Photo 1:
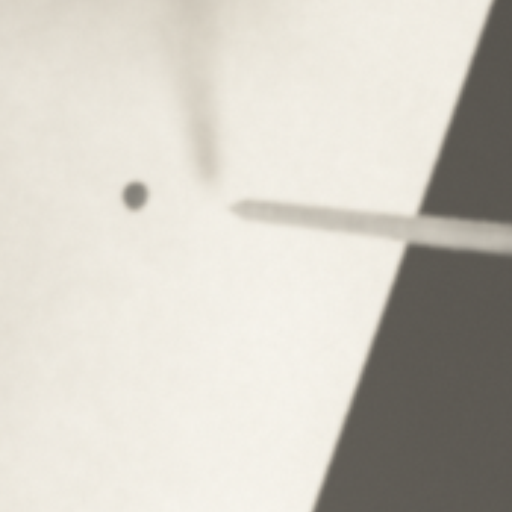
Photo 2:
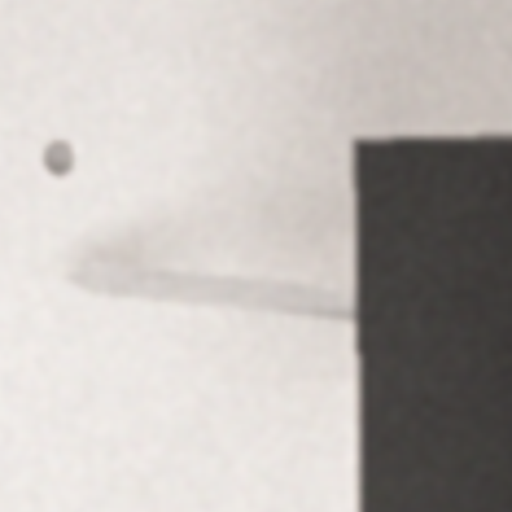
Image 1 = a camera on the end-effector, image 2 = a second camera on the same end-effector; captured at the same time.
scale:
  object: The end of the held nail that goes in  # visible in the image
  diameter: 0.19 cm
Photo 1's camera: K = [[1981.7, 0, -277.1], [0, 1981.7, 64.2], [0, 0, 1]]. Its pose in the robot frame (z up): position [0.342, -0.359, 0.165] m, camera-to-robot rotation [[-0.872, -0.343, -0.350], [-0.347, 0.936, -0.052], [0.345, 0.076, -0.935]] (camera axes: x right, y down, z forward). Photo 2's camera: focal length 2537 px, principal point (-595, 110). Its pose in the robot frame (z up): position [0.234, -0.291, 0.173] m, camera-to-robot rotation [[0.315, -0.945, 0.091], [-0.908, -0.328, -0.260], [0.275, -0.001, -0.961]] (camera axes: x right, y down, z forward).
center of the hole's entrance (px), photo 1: (136, 195)
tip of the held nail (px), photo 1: (227, 207)
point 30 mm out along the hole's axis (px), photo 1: (395, 261)
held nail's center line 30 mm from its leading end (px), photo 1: (506, 239)
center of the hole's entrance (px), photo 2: (60, 157)
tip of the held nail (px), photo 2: (64, 275)
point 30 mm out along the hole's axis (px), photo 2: (376, 168)
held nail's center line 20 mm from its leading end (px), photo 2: (287, 298)
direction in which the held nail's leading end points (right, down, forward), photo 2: [-0.35, 0.00, 0.94]
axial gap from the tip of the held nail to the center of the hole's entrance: 2 mm
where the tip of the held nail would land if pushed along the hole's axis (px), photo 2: (49, 273)
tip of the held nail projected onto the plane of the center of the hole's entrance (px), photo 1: (214, 204)
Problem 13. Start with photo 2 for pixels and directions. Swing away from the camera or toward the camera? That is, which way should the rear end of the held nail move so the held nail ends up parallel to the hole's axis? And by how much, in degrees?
toward, 4°
